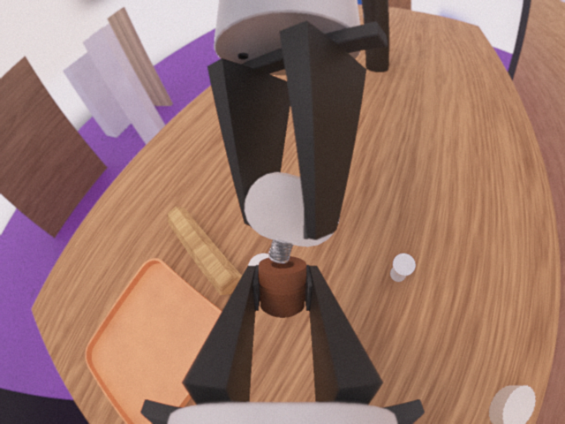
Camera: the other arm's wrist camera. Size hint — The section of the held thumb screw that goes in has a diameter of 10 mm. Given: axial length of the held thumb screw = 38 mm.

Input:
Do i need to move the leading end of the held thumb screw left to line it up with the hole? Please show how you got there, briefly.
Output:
Leading end at x=278, y=257, hole at x=282, y=263
Gap along the axis ≈ 3.0 mm
Pushed straight in, it lands at x=278, y=263
Its miss has a component of 4.2 px left
Scale that way ≈ 2.15 px/mm
Offset = 4.2 / 2.15 = 2.0 mm
So: No
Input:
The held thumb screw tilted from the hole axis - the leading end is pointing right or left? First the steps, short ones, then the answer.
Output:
Leading end at x=278, y=257
30 mm back along its center line: x=296, y=197
If it were straight, that would be at x=278, y=192
The difference has a component of 18.3 px right
At about 2.34 px/mm, that's 18.3 / 2.34 = 7.8 mm
Its tail end leans asin(7.8 / 30) = 15° that way, so its leading end points left
So: Left
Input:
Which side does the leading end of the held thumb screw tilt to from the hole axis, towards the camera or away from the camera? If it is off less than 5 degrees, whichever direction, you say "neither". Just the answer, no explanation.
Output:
Away
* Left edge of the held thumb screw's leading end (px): x=268, y=255
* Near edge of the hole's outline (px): x=282, y=268
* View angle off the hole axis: 68 degrees
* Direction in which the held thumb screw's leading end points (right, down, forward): [-0.26, 0.91, 0.32]
